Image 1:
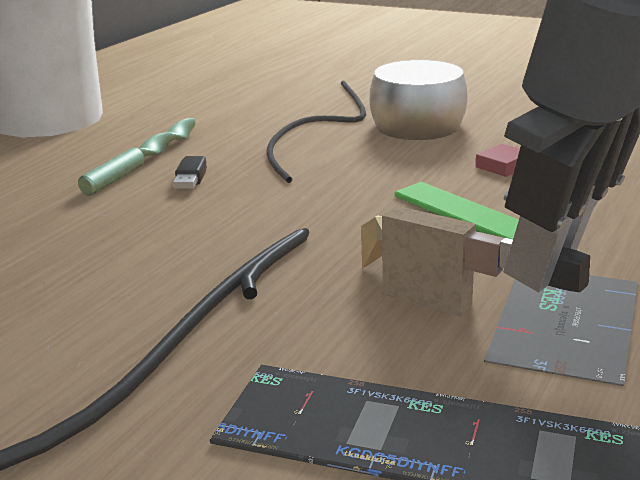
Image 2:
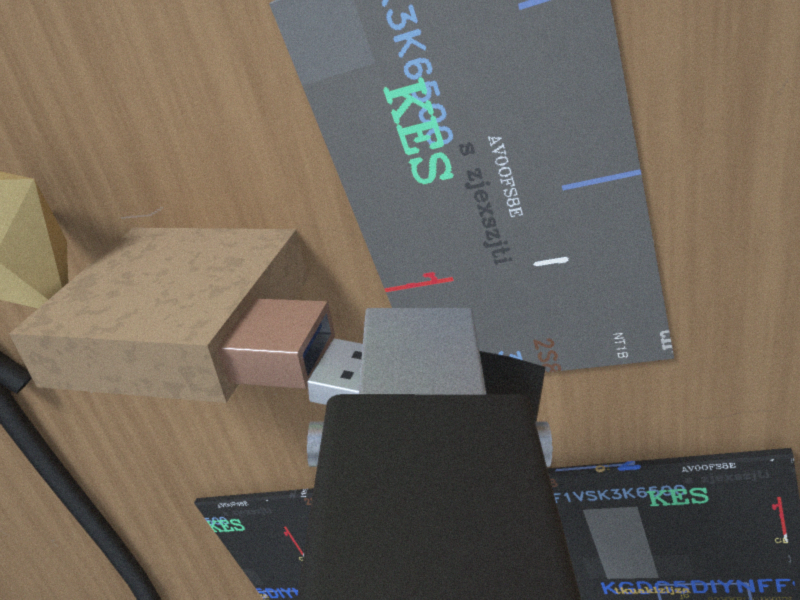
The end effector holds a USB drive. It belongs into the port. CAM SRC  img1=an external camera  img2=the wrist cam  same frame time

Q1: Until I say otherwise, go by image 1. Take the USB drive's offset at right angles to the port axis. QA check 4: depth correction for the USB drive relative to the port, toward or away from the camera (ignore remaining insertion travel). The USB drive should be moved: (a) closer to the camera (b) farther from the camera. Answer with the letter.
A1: b
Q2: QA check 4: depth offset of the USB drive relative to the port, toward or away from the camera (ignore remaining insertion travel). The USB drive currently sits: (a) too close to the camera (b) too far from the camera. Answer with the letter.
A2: a
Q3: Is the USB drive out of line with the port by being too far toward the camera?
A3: Yes
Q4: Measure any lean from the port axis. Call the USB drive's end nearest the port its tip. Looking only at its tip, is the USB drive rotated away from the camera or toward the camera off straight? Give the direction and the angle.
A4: Away from the camera, 7°
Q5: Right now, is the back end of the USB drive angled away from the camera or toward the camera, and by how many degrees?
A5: Toward the camera, 7 degrees
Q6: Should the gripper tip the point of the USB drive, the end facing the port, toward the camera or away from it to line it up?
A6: Toward the camera
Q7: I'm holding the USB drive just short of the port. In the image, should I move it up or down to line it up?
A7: down
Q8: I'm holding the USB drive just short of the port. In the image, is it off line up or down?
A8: up
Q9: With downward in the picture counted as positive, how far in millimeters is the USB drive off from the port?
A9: -2.2 mm
